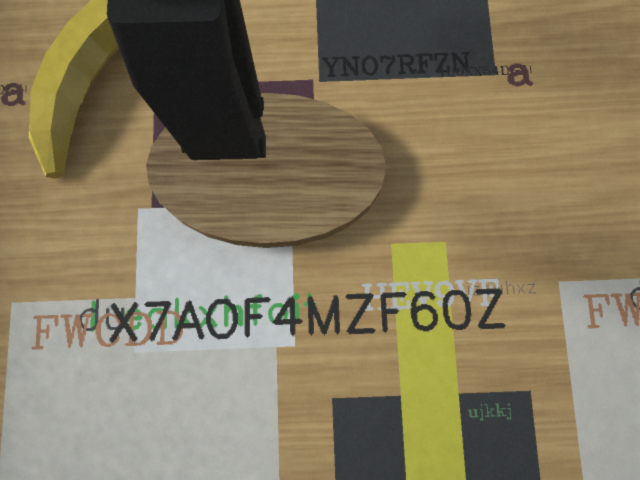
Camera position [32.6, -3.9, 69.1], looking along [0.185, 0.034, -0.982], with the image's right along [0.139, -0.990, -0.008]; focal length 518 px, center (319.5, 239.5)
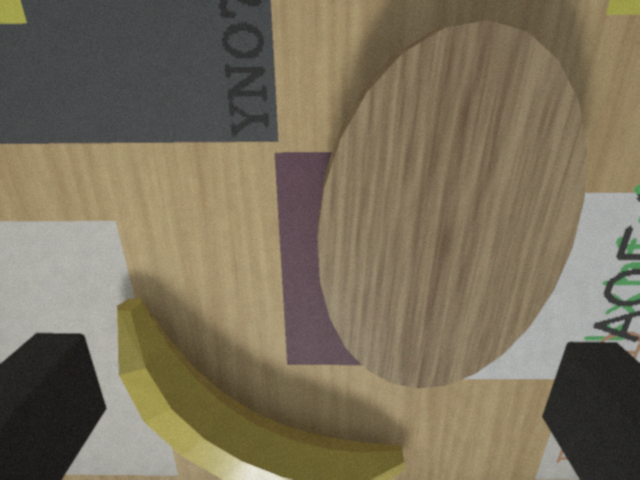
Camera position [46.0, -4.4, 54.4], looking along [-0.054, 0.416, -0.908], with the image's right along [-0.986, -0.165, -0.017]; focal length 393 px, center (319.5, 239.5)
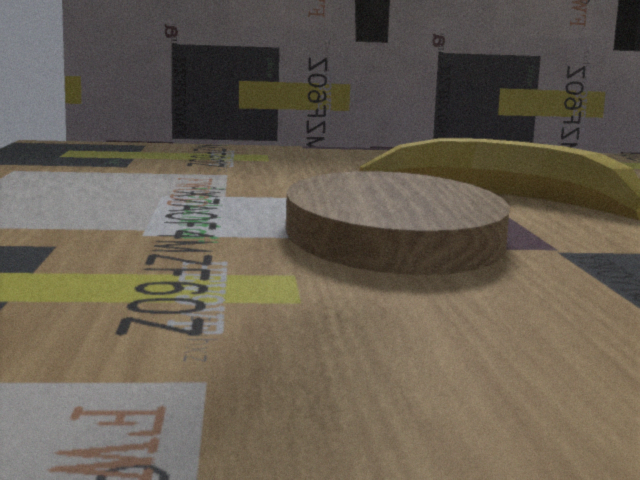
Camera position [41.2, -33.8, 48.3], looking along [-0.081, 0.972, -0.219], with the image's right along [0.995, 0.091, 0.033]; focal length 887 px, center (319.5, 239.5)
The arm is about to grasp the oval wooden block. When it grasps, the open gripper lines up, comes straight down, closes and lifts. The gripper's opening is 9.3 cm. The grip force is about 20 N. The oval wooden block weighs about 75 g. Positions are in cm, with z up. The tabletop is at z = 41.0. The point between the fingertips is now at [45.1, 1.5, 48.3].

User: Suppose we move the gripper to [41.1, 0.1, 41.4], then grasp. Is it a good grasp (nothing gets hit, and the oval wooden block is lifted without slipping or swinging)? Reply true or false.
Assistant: true

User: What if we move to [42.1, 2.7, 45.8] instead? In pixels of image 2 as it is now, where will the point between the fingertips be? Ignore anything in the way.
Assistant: [424, 361]

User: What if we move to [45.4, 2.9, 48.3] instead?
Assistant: [297, 425]
